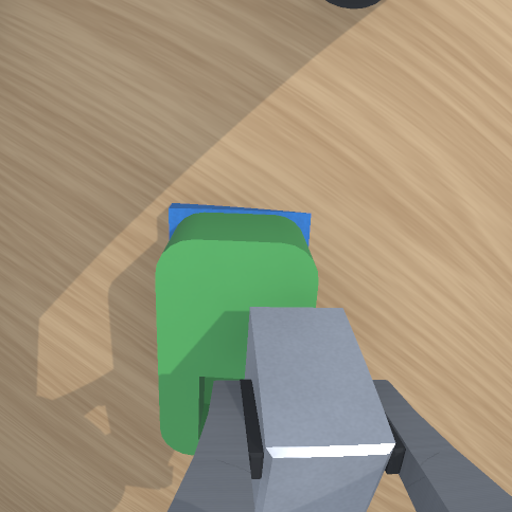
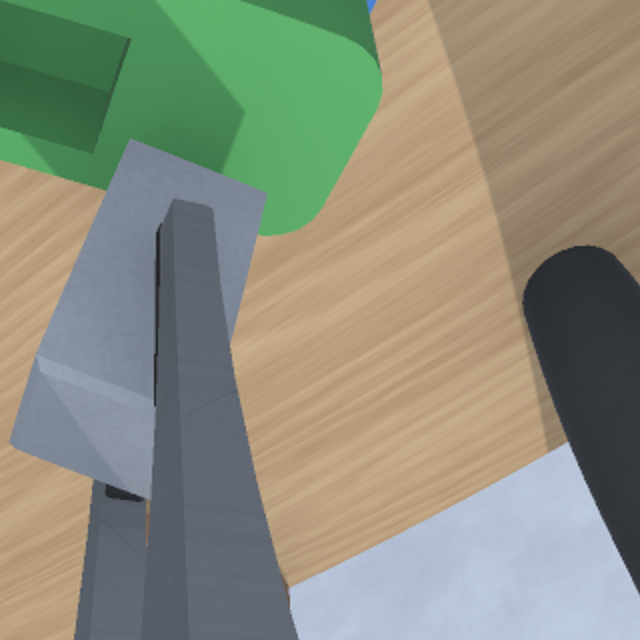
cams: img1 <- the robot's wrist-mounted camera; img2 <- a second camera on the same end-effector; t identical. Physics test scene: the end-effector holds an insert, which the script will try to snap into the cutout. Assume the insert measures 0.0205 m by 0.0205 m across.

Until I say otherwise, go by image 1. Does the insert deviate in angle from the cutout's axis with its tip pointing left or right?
left
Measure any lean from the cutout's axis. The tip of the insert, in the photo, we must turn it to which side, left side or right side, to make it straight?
right
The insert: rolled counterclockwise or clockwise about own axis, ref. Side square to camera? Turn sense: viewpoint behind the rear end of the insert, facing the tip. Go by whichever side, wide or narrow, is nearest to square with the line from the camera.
clockwise
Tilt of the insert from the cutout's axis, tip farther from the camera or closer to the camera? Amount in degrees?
8 degrees closer
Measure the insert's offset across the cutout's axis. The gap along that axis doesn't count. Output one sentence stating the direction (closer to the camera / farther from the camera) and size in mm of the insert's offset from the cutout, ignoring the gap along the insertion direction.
The insert is 23.6 mm closer to the camera.
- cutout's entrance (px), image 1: x=238, y=412
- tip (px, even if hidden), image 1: x=291, y=343
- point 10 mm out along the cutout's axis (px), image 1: x=237, y=435
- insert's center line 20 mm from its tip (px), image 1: x=304, y=403
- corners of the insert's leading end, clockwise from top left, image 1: x=254, y=308, x=336, y=309, x=324, y=374, x=249, y=374
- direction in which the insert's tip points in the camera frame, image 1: [0.08, -0.52, 0.85]
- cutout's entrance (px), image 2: x=40, y=78
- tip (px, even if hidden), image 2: x=179, y=209
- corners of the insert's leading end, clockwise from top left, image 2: x=137, y=142, x=258, y=190, x=216, y=270, x=106, y=227
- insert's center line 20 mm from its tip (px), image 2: x=145, y=307
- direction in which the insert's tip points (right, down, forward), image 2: [0.24, -0.71, 0.66]
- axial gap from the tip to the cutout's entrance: 6.3 mm
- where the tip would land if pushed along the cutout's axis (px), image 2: x=182, y=183
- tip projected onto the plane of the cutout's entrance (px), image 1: x=289, y=330
